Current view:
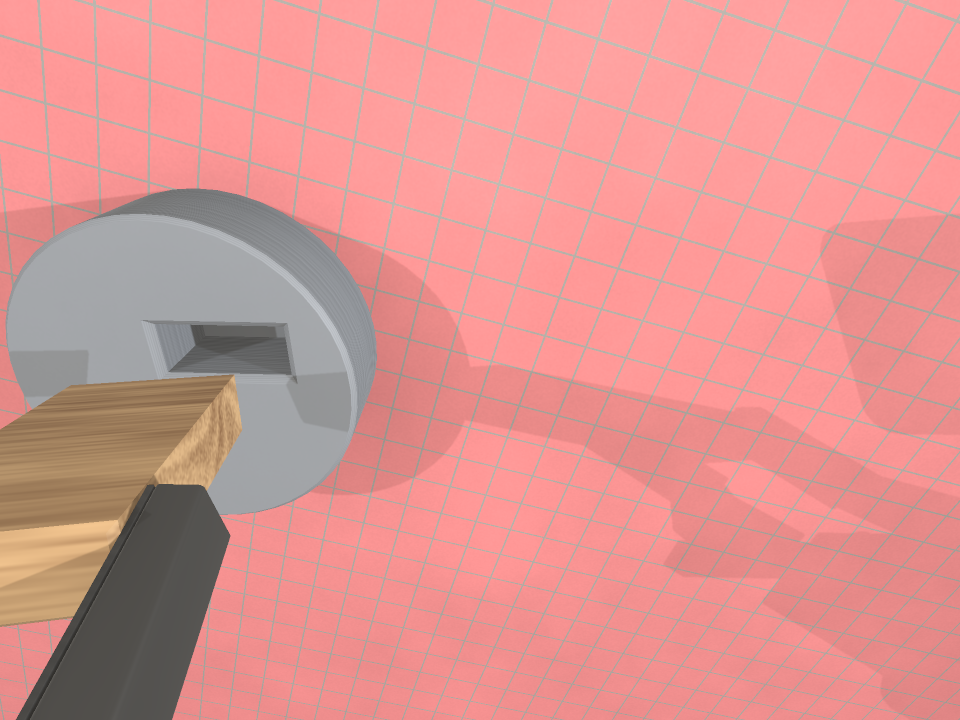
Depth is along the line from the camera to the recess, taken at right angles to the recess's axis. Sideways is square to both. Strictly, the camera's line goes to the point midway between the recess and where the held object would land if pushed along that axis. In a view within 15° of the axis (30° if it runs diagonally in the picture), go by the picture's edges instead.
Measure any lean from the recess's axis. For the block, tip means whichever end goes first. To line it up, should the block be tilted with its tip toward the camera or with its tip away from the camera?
Tilt it 16.6° with its tip toward the camera.
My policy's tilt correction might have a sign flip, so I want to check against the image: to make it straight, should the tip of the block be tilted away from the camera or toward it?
The tip should be tilted toward the camera.
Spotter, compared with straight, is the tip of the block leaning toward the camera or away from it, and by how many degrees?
Away from the camera, 16.6°
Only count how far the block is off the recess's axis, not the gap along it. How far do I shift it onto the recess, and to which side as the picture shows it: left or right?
1.4 mm to the right
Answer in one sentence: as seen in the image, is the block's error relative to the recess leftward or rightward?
Its error is leftward.
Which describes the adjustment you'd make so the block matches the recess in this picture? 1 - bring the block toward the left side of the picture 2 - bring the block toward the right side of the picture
2
